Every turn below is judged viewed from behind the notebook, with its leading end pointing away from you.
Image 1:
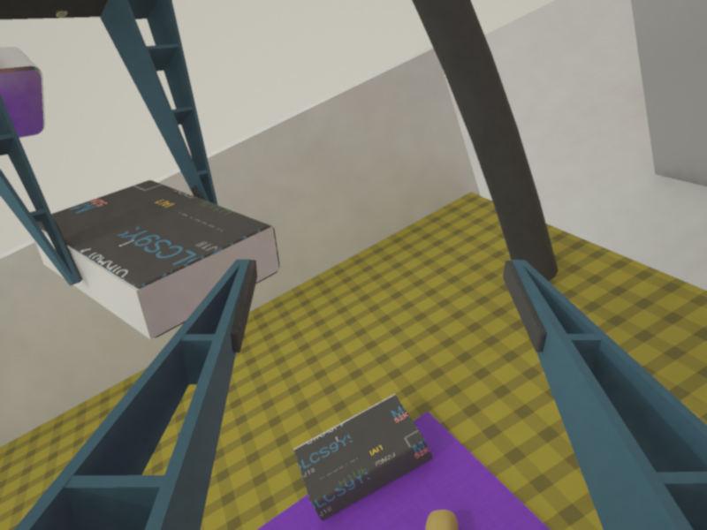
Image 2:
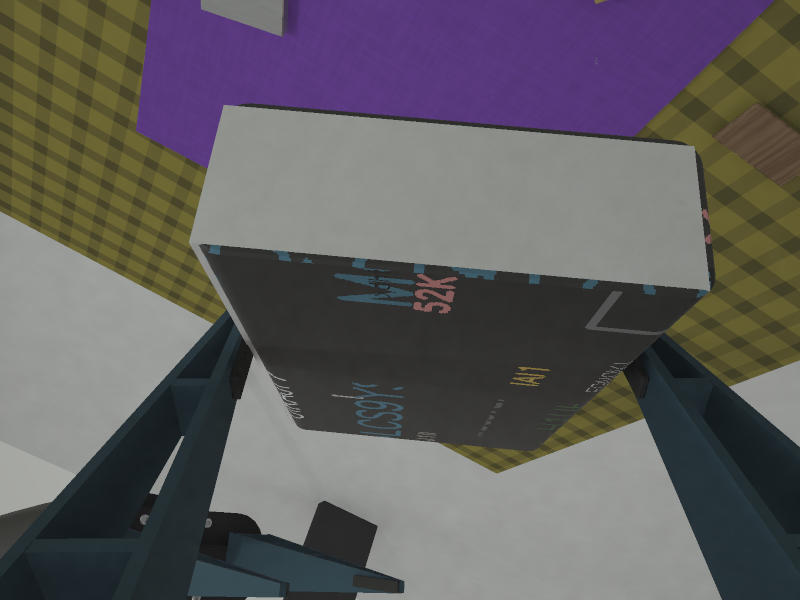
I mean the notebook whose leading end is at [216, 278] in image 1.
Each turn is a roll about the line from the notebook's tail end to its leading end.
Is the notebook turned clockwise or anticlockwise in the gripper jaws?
clockwise
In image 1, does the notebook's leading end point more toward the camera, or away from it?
toward
